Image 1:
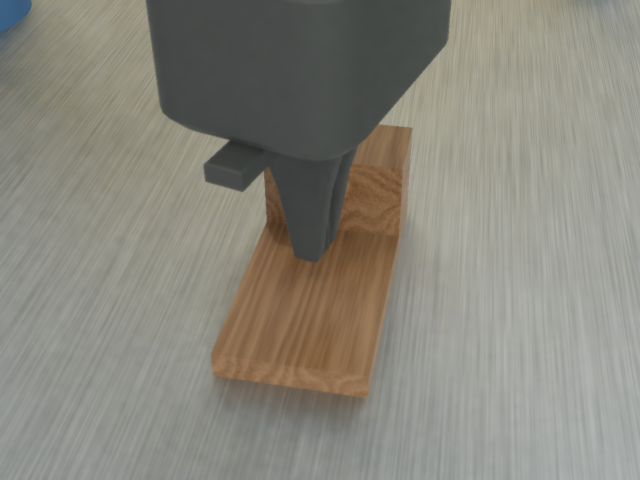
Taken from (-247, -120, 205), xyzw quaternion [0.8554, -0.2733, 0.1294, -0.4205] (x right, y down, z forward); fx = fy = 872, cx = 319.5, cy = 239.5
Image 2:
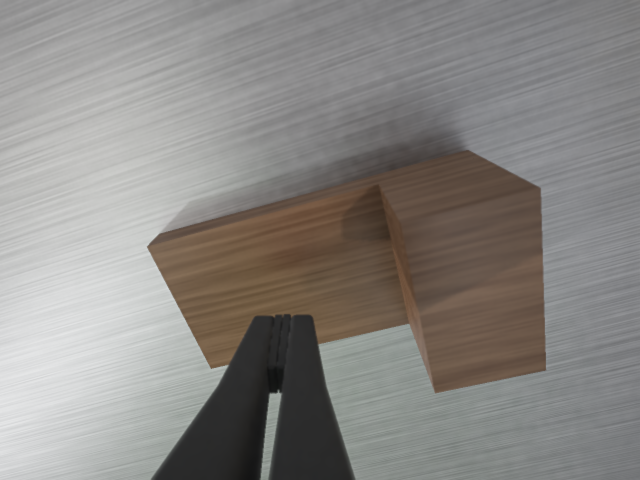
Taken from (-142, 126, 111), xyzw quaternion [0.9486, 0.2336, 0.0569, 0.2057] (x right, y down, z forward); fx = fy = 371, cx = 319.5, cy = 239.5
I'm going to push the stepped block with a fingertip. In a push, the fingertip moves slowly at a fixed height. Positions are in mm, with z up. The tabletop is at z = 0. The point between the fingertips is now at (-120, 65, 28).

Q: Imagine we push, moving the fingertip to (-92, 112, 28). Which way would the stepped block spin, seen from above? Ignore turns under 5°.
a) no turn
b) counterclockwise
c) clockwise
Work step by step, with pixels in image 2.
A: The push goes from (283, 325) to (473, 228).
In image 2, it goes mostly right.
The center of mass is at (382, 270). Projected to the push's height, it's at (391, 296).
The push's line passes above the center of mass.
Pushing right, above the center of mass, turns it clockwise.
Answer: c

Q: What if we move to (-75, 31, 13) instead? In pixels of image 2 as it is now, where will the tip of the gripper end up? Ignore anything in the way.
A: (357, 412)

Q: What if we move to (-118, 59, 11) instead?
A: (285, 309)
